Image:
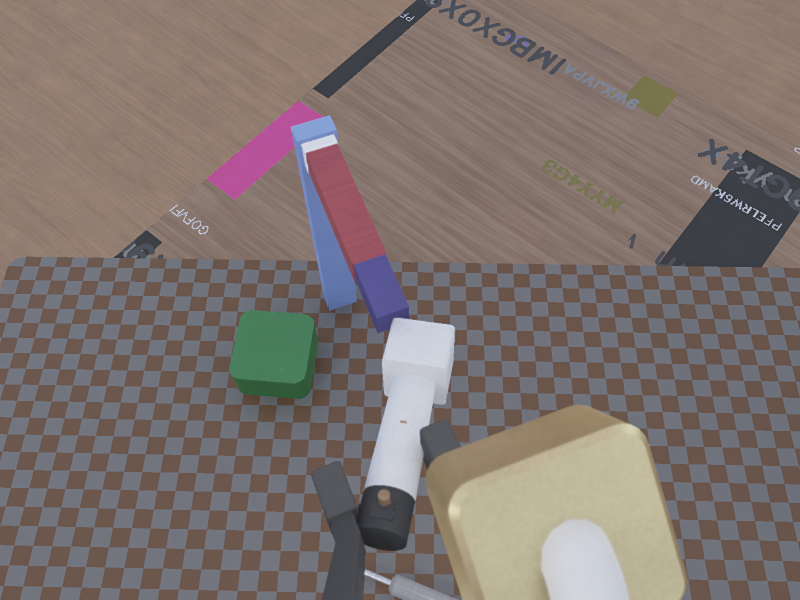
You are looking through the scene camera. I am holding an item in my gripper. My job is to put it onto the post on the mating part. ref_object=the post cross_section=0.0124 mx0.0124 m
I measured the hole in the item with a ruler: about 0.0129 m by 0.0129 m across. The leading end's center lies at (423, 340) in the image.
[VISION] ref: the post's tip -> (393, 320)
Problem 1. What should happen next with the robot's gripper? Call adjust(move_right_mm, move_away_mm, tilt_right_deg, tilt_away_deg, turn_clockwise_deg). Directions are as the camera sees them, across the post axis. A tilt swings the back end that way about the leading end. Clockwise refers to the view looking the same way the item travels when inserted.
adjust(-7.3, -9.3, 29, 20, 0)
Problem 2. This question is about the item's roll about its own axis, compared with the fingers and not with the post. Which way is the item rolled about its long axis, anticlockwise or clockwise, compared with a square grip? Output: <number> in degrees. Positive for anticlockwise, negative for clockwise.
-4
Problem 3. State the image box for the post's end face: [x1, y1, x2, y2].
[376, 306, 409, 333]
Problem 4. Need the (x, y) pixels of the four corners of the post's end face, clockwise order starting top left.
(376, 318), (409, 306), (409, 322), (377, 333)
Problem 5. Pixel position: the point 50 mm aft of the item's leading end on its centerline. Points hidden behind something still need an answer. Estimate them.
(397, 459)
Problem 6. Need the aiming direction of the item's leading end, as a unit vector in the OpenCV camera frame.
[0.19, -0.74, 0.64]
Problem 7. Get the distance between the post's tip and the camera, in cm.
26.8 cm
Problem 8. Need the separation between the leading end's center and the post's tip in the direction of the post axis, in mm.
8 mm
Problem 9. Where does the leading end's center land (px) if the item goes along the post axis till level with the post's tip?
(415, 322)
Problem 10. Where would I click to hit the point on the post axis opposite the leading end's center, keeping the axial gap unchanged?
(401, 339)
